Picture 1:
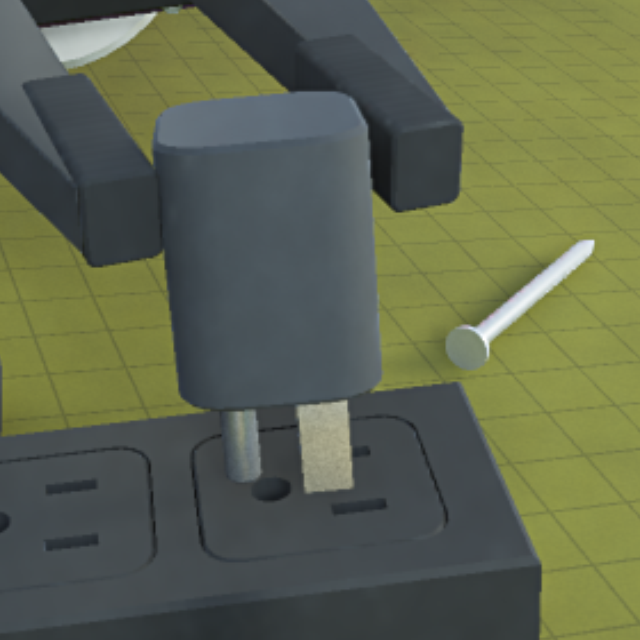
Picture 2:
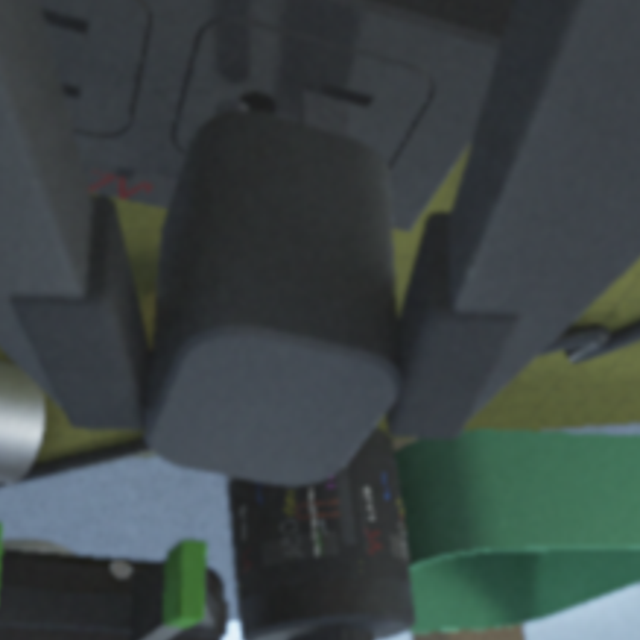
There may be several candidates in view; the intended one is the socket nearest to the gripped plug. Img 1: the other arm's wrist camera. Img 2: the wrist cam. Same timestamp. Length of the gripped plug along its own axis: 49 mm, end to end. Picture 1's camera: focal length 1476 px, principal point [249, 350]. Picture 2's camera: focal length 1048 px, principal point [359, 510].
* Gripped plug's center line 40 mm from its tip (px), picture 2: [269, 359]
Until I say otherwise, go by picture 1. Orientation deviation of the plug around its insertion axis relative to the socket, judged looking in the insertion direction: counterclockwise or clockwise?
clockwise
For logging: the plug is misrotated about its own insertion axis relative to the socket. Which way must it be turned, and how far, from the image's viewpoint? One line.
counterclockwise 4 degrees
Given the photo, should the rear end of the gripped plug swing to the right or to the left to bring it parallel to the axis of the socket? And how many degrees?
0 degrees
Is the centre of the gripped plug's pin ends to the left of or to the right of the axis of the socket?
Left
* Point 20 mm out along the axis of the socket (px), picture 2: [290, 239]
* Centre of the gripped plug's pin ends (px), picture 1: [287, 473]
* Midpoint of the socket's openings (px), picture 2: [297, 115]
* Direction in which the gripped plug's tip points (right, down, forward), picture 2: [-0.03, -0.89, 0.46]
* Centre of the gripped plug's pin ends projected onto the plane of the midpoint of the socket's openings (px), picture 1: [288, 486]
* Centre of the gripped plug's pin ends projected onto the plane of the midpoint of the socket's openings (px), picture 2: [274, 109]
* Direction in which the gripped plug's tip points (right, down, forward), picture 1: [0.09, 0.94, 0.34]
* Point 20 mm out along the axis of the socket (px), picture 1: [305, 356]
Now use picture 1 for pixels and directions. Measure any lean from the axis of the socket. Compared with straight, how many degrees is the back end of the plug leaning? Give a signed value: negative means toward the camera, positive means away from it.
+10°
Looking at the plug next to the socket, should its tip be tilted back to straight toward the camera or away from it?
Its tip should be tilted back away from the camera.
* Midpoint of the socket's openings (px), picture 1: [313, 483]
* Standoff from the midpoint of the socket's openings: 2.2 mm
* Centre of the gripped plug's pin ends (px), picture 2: [273, 122]
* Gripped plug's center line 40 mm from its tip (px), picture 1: [262, 184]
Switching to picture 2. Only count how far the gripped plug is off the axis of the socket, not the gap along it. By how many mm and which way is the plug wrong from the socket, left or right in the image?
3.4 mm left
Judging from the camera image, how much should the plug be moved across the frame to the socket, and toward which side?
3.4 mm toward the right
